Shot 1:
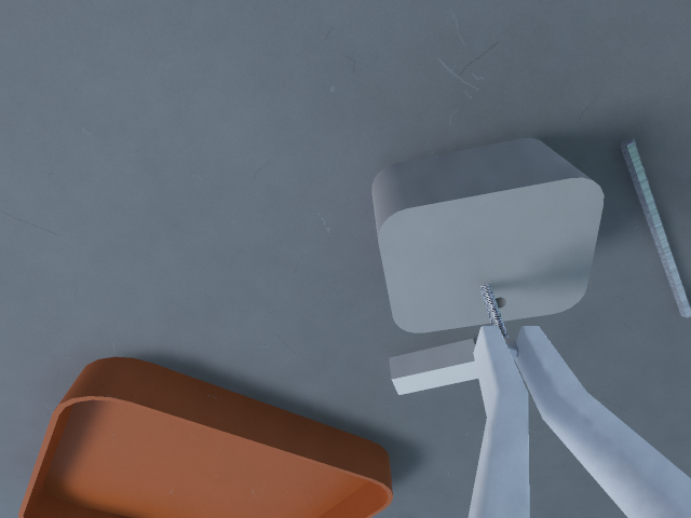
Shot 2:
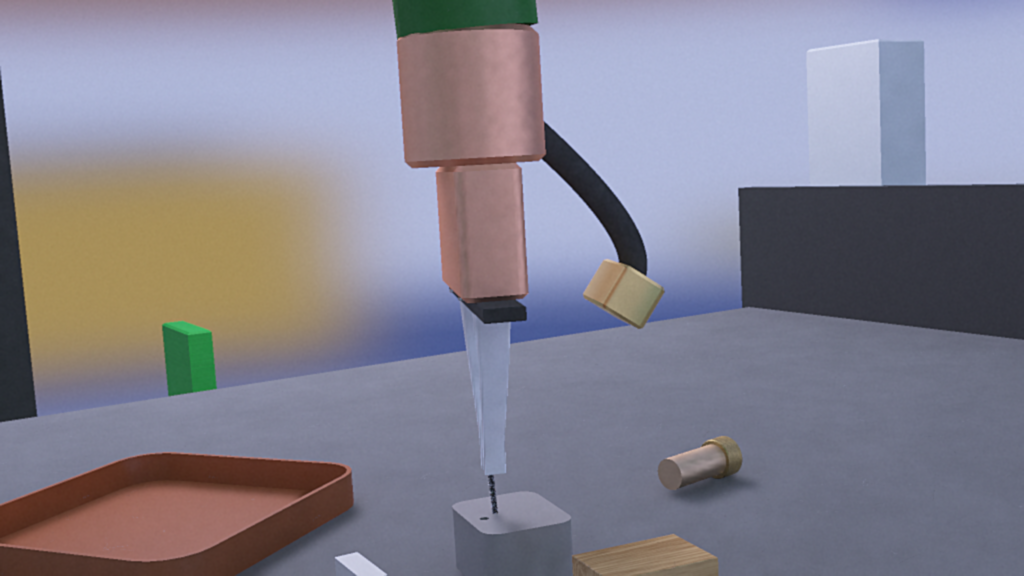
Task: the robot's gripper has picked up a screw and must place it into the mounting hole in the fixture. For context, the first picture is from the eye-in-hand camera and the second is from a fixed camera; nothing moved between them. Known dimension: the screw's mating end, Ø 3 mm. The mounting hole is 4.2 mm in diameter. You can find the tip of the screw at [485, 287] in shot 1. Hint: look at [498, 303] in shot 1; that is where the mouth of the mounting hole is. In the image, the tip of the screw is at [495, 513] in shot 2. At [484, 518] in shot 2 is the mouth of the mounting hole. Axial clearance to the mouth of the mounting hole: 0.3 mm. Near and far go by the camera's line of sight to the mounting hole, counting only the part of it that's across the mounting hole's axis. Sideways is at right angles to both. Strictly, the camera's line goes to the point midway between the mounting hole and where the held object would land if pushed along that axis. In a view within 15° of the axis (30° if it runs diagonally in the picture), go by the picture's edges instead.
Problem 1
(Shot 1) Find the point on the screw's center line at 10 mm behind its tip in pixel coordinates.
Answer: [494, 314]
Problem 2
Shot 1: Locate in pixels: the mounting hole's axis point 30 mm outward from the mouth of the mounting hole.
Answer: [545, 396]
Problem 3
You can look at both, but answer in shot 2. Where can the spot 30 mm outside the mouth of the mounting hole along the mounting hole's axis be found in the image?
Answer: [480, 453]
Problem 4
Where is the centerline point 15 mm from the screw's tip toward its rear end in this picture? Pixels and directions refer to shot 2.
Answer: [491, 480]
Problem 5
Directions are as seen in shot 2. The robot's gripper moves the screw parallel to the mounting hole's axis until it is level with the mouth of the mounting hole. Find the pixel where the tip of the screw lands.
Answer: [495, 513]
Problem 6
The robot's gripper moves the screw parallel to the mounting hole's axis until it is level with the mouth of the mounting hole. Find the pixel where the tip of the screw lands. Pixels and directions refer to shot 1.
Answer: [485, 287]
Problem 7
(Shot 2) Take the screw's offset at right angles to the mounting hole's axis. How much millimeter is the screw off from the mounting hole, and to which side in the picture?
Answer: 5.1 mm to the right
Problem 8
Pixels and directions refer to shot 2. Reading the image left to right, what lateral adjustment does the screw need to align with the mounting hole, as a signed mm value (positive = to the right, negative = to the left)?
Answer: -5.1 mm
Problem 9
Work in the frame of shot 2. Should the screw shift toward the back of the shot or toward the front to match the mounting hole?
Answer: Toward the front
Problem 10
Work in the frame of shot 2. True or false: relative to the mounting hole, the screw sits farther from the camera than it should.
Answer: True
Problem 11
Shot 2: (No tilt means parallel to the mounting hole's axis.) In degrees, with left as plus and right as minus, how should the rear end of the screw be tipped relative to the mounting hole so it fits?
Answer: -3°
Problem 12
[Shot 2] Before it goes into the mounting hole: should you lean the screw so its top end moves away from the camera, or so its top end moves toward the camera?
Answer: toward
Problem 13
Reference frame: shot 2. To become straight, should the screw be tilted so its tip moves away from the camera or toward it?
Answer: It should be tilted so its tip moves away from the camera.
